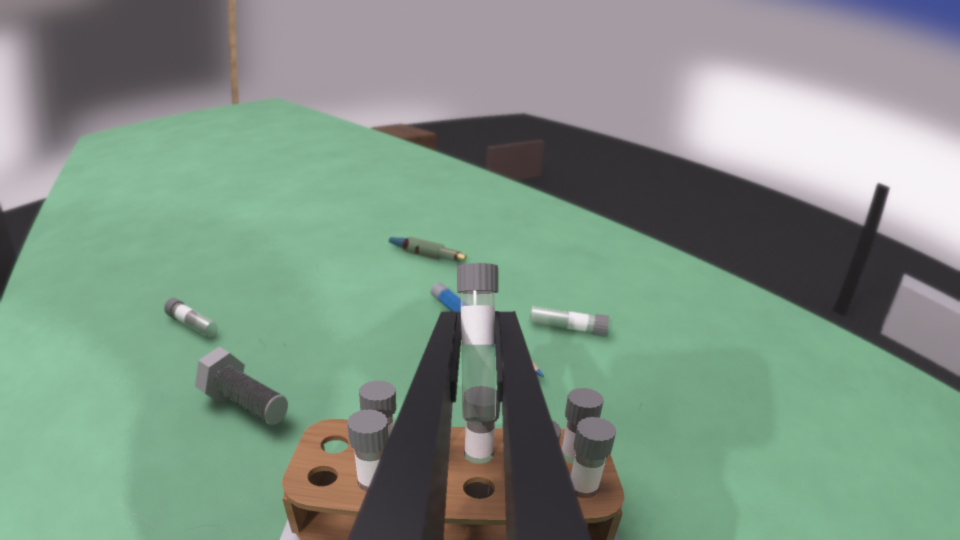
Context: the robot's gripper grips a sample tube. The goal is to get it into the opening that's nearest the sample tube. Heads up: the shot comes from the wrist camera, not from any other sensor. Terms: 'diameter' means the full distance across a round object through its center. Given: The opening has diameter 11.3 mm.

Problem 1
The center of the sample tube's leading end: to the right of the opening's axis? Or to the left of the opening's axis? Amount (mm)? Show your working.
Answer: Tip at (479, 419), opening at (479, 487)
Gap along the axis ≈ 30.9 mm
Pushed straight in, it lands at (474, 488)
Its miss has a component of 4.1 px to the left
Scale that way ≈ 2.85 px/mm
Offset = 4.1 / 2.85 = 1.4 mm
=> 1.4 mm left
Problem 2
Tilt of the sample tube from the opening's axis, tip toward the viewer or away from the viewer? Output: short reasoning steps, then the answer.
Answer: If it were straight, the sample tube would be seen about 54° from end-on
It's seen about 81° from end-on
Its tail end leans 81 - 54 = 27° away from the viewer, so its tip points toward the viewer
=> toward
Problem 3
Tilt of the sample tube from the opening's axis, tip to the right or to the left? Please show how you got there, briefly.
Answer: Tip at (479, 419)
30 mm back along its center line: (478, 325)
If it were straight, that would be at (484, 335)
The difference has a component of 7.4 px to the left
At about 3.31 px/mm, that's 7.4 / 3.31 = 2.2 mm
Its tail end leans asin(2.2 / 30) = 4° that way, so its tip points to the right
=> right
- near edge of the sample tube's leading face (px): (478, 421)
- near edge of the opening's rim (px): (478, 498)
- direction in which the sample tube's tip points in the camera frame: [0.01, 0.99, -0.15]
